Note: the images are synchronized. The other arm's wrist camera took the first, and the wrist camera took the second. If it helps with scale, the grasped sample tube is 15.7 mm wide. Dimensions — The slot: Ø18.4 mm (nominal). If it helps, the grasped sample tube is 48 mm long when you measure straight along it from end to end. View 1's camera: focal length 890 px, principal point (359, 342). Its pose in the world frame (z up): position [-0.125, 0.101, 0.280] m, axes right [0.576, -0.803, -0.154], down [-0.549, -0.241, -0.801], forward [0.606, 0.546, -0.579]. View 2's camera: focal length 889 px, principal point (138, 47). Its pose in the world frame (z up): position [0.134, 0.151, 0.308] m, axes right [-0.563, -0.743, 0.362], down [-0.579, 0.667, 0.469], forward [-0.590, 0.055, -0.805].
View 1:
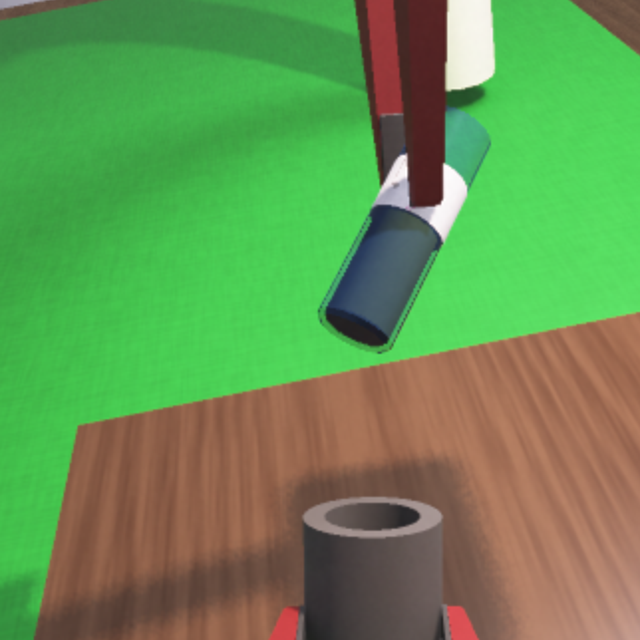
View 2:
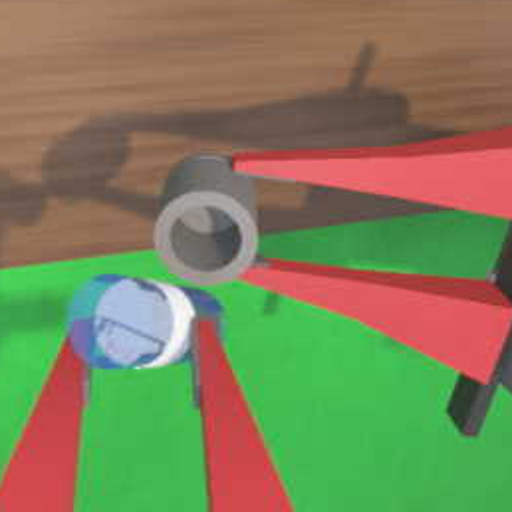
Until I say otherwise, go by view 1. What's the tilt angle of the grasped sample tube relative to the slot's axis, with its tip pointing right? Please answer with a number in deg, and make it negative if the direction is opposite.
-26
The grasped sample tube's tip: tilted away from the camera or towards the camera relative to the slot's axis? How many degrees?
towards, 24 degrees
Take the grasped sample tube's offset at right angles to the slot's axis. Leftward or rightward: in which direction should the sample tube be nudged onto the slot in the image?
Rightward
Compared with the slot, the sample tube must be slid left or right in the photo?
Right
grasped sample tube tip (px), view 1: (352, 334)
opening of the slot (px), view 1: (372, 515)
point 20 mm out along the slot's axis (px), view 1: (371, 412)
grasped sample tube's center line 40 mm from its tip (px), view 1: (438, 164)
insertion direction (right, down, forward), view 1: [0.01, 1.00, 0.10]
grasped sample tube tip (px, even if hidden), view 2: (193, 325)
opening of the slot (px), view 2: (205, 239)
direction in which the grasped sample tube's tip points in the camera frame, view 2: [0.35, 0.29, 0.89]
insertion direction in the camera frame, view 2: [0.11, -0.25, 0.96]
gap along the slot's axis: 35 mm
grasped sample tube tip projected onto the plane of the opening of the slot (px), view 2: (200, 250)
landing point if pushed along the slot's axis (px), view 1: (354, 514)
